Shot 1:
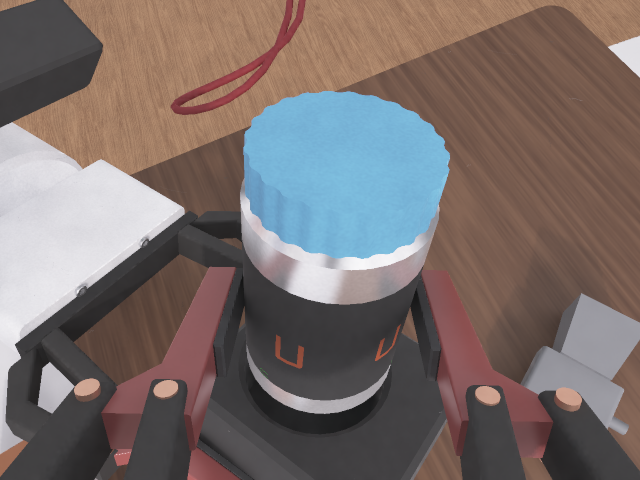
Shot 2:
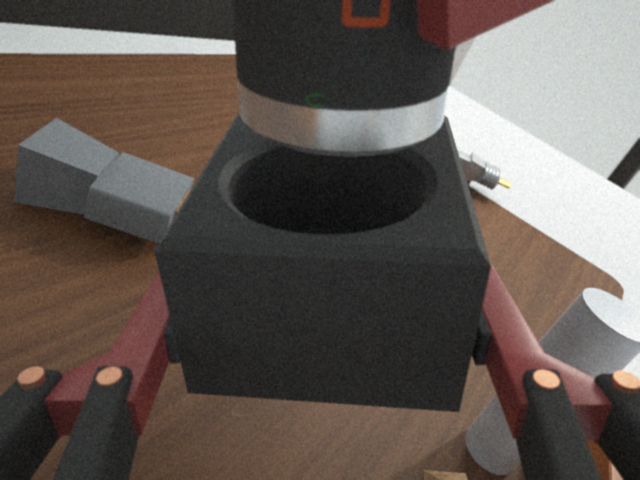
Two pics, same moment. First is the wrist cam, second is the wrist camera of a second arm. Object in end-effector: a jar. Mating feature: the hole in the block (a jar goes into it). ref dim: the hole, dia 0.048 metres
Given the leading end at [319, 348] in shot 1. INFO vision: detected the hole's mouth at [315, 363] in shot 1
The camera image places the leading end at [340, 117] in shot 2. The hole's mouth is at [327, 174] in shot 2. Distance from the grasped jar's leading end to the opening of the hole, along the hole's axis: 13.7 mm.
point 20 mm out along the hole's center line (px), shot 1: [321, 327]
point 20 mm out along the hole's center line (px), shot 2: [327, 92]
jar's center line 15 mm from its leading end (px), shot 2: [344, 49]
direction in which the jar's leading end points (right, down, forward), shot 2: [-0.03, 0.83, 0.56]
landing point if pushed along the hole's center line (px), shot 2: [339, 171]
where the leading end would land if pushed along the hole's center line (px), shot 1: [315, 372]
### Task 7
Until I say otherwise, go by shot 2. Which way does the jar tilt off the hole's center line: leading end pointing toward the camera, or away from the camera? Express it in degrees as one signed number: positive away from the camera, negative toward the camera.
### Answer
-0.3
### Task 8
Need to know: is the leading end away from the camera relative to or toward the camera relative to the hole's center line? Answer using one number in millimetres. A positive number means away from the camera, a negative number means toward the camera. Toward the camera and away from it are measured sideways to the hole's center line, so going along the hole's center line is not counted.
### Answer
+1.6
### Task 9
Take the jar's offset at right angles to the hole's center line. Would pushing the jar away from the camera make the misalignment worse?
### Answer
Yes
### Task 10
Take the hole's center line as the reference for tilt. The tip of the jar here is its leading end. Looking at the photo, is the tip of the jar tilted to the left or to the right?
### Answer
To the left.
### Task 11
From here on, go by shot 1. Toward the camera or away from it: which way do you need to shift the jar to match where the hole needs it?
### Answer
Away
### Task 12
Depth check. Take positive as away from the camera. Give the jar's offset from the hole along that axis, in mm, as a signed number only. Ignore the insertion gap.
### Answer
-3.3
